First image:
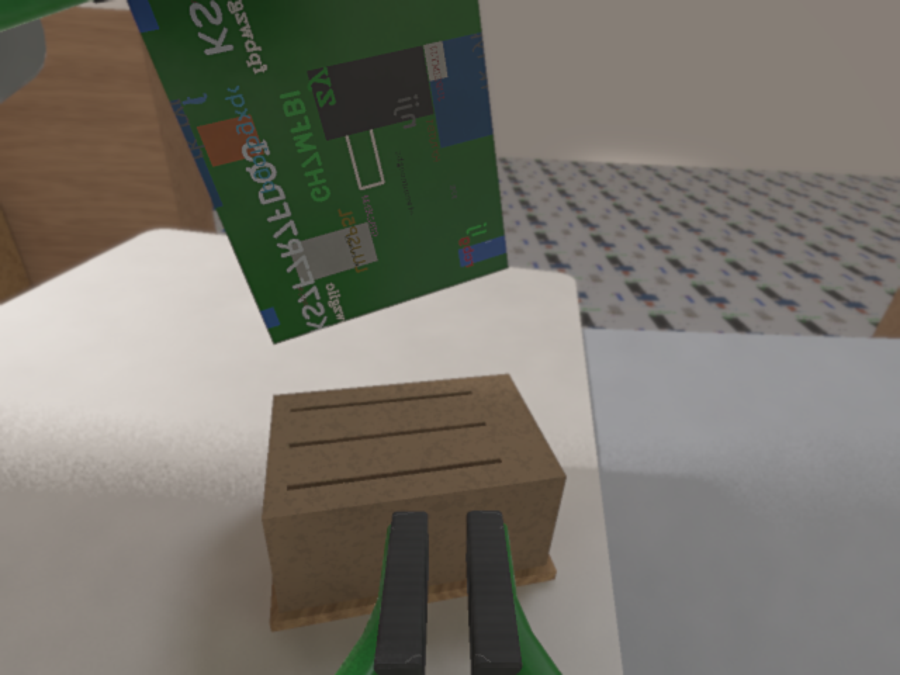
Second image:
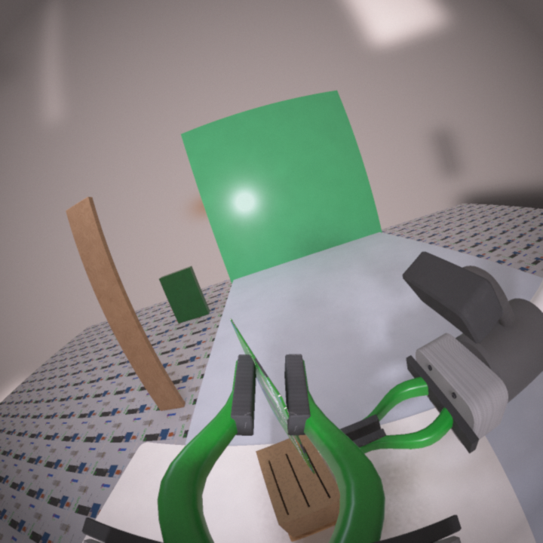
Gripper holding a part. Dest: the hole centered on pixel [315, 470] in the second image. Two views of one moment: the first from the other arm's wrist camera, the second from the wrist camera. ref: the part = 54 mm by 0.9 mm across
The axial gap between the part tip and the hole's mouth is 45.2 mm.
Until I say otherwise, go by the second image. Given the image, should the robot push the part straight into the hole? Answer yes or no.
No. Tilt the part's rear end 13° away from the camera, pivoting on its tip. Roll it 7° clockwise, as seen from its rear end. Shift the part 6 mm right. Then guide it straight in.
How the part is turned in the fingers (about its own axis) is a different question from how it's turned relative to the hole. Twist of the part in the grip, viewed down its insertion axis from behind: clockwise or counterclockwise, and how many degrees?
Counterclockwise 25°
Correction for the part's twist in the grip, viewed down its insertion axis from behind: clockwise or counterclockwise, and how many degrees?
Clockwise 25°
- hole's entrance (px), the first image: [399, 473]
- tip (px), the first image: [396, 304]
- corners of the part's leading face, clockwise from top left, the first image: [279, 341], [501, 269], [503, 270], [280, 343]
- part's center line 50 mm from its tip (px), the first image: [330, 46]
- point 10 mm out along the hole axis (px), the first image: [399, 443]
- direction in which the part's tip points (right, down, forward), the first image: [0.16, 0.82, 0.55]
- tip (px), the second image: [292, 441]
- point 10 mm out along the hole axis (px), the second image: [312, 464]
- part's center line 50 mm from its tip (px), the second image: [272, 400]
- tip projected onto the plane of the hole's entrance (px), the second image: [308, 473]
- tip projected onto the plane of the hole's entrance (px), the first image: [396, 457]
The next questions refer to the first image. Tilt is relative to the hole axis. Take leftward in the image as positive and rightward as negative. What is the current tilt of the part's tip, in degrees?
-13°
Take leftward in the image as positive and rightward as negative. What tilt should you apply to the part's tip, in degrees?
13°
